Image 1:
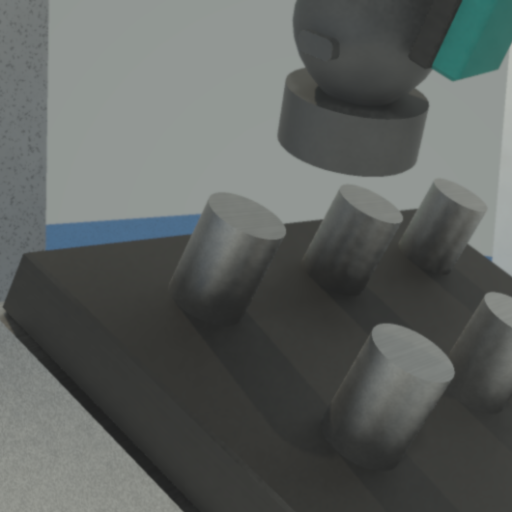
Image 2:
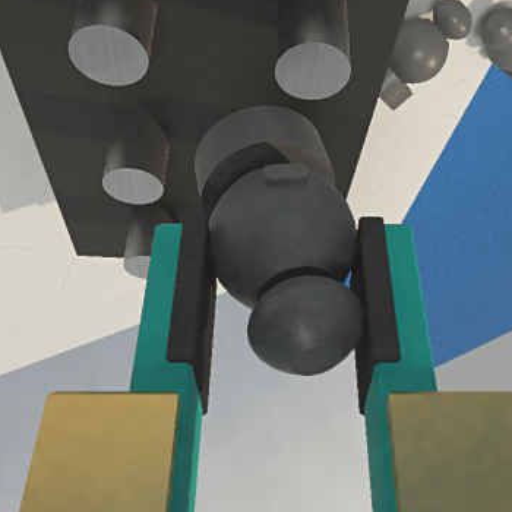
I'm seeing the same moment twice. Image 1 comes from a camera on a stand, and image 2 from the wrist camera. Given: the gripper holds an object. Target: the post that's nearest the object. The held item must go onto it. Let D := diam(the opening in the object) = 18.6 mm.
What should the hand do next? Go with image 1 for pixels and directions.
Swing the object's back end 16° right and 5° farther from the camera, pivoting on its leading end. Move the object 12 mm left and 3 mm farther from the camera. Then slide it straight on.
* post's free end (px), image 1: [247, 215]
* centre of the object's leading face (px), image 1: [347, 146]
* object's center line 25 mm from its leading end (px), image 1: [369, 28]
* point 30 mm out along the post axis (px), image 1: [306, 94]
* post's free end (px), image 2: [312, 72]
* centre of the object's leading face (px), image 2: [259, 159]
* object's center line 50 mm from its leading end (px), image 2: [310, 340]
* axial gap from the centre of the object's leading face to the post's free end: 25 mm
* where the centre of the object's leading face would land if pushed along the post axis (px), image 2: [261, 79]
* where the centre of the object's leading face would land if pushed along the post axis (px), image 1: [296, 246]
